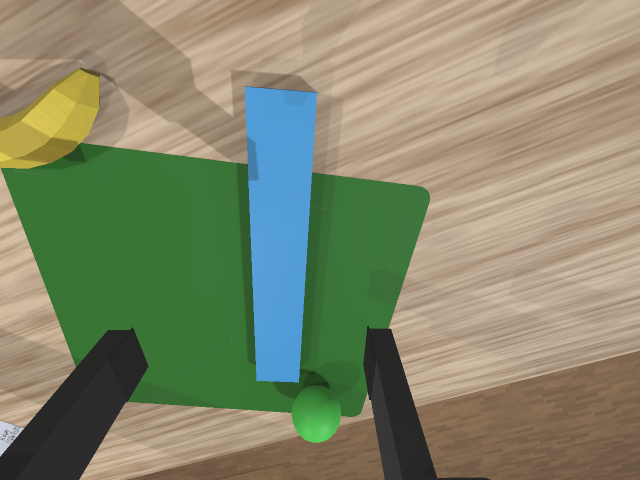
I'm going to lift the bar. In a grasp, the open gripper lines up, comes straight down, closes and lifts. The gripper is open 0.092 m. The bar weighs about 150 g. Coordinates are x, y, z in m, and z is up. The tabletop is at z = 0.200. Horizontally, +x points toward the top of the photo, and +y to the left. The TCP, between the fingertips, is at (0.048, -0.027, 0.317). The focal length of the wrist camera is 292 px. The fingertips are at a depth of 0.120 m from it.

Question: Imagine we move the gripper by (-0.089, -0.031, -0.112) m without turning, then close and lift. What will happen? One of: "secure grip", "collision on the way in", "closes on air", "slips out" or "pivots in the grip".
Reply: collision on the way in
